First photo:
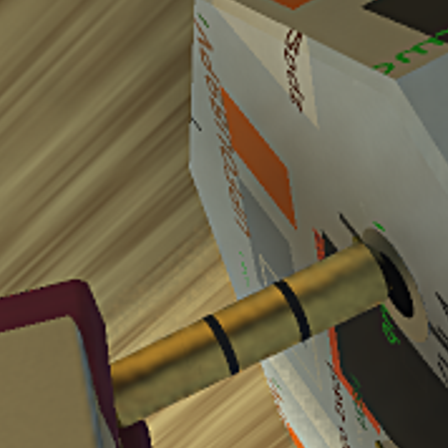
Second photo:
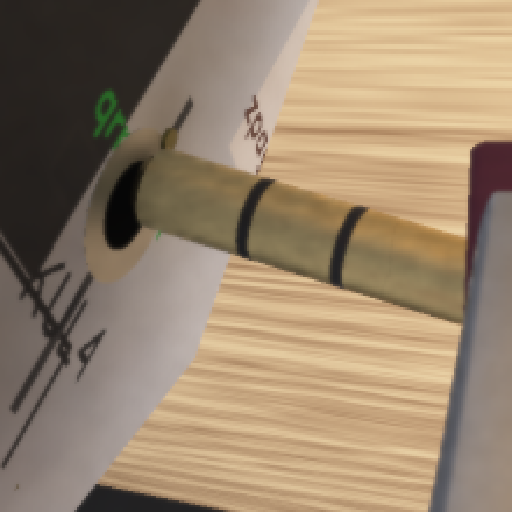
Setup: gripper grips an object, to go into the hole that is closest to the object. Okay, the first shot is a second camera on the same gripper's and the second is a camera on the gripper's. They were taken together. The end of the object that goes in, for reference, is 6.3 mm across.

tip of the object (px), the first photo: (380, 267)
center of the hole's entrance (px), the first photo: (394, 285)
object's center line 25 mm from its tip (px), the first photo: (145, 382)
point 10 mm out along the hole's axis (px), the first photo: (299, 332)
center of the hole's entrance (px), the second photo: (128, 205)
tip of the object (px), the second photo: (146, 184)
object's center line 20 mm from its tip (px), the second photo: (390, 259)
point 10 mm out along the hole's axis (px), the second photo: (250, 244)
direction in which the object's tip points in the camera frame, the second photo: [-0.95, -0.29, 0.11]
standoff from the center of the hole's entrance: 0 mm
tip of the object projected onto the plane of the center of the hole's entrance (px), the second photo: (144, 183)
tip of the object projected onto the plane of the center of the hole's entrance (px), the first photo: (381, 266)
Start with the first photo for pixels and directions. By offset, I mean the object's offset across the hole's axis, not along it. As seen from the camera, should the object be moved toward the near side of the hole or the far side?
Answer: near
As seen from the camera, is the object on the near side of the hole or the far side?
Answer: far
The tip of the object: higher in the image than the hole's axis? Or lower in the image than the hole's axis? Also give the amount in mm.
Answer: higher, 2 mm
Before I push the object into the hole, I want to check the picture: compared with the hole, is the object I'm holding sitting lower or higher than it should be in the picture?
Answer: higher
